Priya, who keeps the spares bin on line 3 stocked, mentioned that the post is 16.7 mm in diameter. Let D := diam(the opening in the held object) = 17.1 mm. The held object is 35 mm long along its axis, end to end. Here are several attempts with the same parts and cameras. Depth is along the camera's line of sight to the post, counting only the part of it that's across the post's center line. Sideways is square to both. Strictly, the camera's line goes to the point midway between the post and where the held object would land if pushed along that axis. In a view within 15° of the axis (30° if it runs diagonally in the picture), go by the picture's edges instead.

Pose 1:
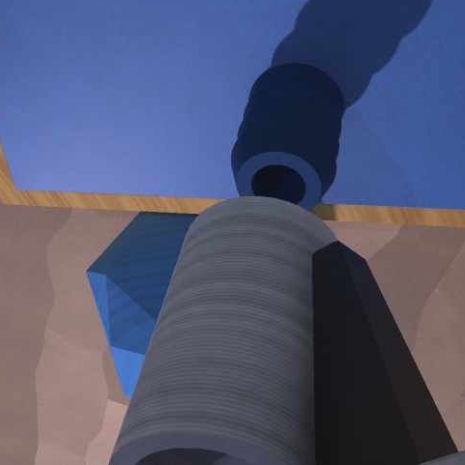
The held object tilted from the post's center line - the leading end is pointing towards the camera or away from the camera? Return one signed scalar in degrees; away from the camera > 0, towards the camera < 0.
0
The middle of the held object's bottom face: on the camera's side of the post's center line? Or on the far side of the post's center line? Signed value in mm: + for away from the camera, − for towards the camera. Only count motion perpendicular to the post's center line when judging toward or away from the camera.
0
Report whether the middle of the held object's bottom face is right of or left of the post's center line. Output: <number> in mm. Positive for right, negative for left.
0
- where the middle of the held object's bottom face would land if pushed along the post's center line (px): (278, 186)
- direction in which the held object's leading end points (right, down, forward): [0.20, -0.63, 0.75]

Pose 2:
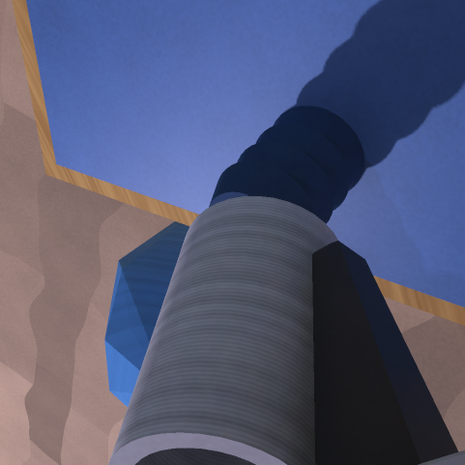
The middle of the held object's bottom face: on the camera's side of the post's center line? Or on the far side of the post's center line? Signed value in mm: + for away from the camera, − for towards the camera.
-2
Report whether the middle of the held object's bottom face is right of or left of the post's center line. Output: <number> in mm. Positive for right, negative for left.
4
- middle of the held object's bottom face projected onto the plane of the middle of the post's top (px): (276, 241)
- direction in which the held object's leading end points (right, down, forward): [0.20, -0.63, 0.75]

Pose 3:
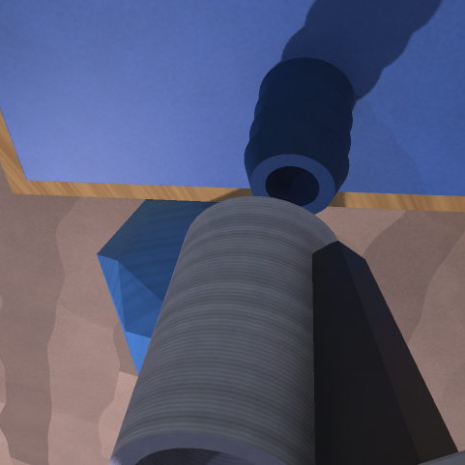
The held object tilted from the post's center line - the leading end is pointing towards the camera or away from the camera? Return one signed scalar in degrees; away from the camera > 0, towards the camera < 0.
4
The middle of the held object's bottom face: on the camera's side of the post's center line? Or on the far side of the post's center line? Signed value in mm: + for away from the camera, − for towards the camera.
-2
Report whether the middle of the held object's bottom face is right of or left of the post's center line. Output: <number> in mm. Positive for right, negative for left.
-2
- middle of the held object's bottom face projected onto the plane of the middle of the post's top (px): (278, 175)
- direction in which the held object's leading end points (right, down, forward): [0.20, -0.63, 0.75]

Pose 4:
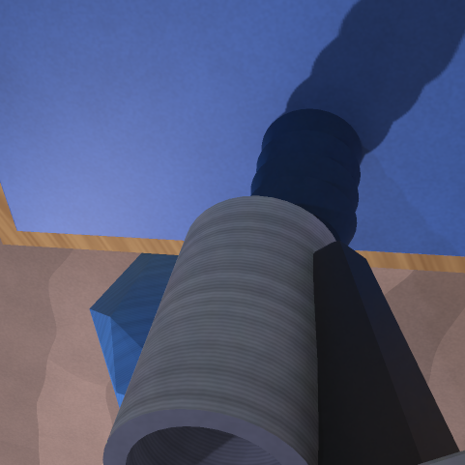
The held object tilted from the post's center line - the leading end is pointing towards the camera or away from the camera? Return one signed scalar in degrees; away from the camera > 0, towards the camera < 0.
5
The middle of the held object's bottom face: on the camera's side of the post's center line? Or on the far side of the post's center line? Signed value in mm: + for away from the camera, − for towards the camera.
-2
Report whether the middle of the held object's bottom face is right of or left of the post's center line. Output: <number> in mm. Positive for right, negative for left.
-4
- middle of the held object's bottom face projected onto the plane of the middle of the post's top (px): (268, 231)
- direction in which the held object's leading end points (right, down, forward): [0.20, -0.56, 0.80]

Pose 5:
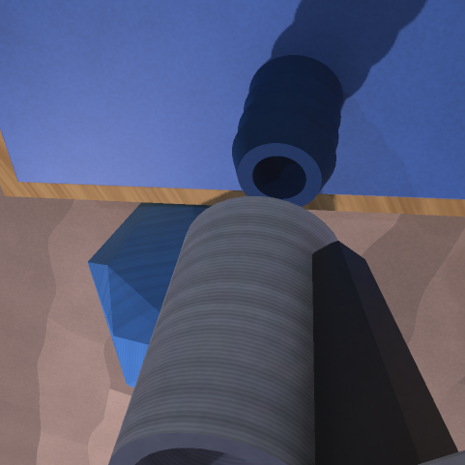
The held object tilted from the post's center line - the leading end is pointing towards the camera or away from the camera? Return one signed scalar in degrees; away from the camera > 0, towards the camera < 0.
1
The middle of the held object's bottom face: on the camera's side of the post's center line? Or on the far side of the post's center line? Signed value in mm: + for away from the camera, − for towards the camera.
0
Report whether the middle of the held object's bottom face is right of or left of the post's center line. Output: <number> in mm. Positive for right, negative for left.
0
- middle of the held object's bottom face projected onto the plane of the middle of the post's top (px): (279, 177)
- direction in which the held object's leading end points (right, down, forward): [0.20, -0.63, 0.75]

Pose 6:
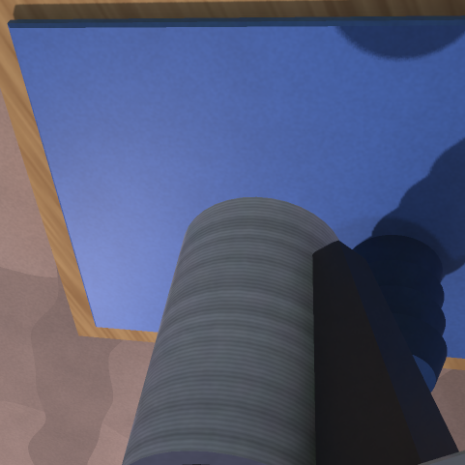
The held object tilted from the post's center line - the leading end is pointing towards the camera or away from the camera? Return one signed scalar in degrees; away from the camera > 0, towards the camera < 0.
-3
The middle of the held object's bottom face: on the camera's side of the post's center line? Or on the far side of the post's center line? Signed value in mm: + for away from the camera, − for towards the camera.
-23
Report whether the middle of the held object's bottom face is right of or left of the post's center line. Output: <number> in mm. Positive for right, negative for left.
-20
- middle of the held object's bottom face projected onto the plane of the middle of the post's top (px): (263, 251)
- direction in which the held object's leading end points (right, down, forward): [0.17, -0.67, 0.72]
